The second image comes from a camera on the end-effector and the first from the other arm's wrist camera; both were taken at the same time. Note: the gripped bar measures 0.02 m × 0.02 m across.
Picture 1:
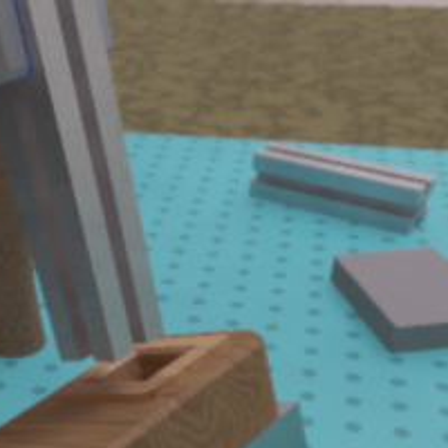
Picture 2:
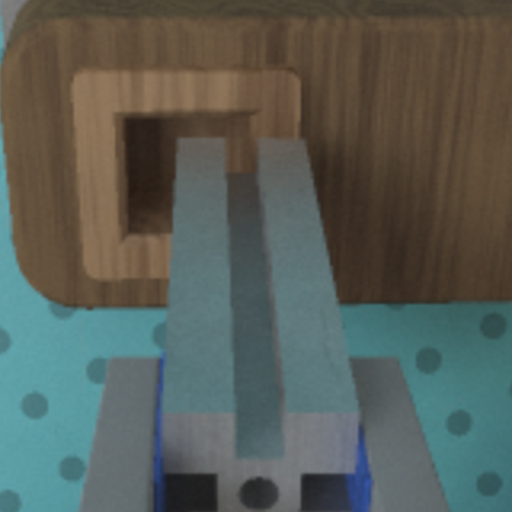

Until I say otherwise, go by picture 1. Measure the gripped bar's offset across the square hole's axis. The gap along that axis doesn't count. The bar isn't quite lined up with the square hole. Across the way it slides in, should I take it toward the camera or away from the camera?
away
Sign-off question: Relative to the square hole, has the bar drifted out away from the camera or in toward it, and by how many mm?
In toward the camera, 5.9 mm
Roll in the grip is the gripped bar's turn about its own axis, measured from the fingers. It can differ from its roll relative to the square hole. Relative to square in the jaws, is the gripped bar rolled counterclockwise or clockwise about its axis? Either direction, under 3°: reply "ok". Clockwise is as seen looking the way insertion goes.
ok
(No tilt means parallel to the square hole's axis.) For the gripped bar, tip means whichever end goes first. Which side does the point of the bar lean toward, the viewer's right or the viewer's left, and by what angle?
The viewer's left, 4°
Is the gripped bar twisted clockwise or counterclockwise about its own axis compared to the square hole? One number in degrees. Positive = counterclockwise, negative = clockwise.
0
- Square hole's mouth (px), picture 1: (139, 364)
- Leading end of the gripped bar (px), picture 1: (112, 347)
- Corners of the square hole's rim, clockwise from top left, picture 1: (88, 380), (135, 350), (191, 346), (144, 379)
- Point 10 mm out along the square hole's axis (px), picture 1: (129, 328)
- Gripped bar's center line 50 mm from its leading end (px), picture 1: (61, 138)
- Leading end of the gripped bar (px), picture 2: (240, 198)
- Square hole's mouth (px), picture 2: (188, 180)
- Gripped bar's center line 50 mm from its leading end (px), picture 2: (249, 345)
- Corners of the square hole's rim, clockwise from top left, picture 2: (122, 119), (252, 118), (249, 236), (128, 238)
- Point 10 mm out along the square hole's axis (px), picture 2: (190, 205)
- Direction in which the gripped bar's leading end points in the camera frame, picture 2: [-0.03, -0.55, 0.84]
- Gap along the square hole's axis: 8.1 mm
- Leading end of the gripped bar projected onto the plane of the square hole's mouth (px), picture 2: (237, 178)
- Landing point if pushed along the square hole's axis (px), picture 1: (121, 376)
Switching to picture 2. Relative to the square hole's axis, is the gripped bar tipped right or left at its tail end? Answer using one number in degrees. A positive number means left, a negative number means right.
2
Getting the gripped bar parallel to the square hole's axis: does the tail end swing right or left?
Right
